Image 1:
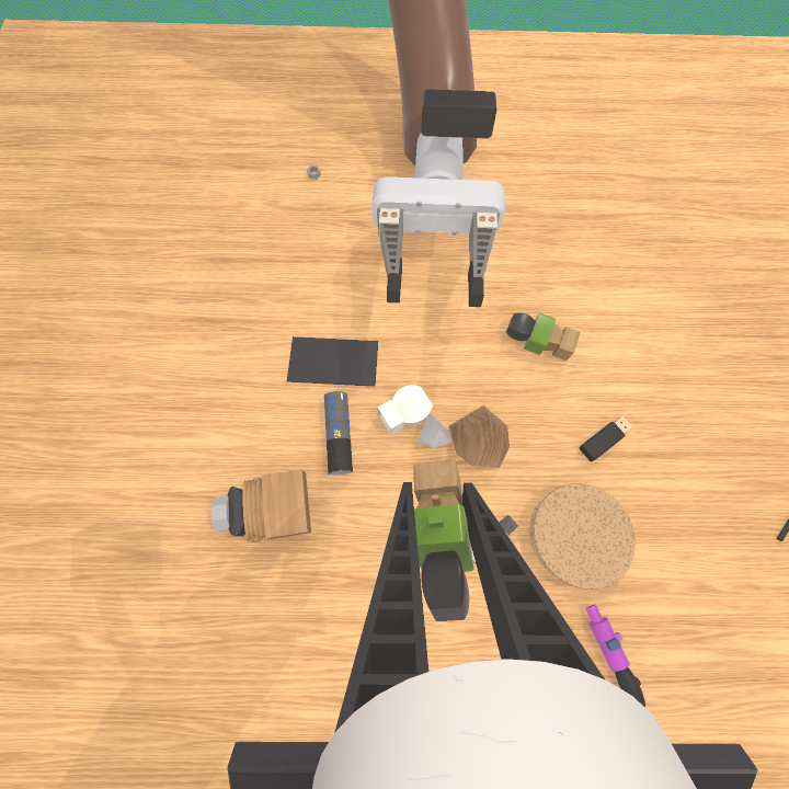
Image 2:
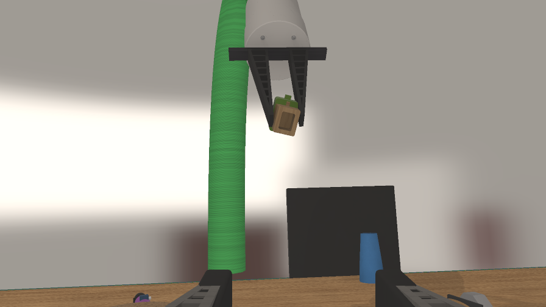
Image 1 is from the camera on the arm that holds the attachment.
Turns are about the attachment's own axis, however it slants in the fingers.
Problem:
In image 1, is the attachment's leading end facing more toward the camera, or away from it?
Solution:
away
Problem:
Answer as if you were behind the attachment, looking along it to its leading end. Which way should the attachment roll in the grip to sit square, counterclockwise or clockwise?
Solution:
clockwise
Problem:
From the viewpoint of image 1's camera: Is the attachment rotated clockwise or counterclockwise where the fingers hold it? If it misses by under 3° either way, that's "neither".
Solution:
counterclockwise
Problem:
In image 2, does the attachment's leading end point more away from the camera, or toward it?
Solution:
toward
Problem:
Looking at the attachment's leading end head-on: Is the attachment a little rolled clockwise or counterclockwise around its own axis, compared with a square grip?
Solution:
clockwise
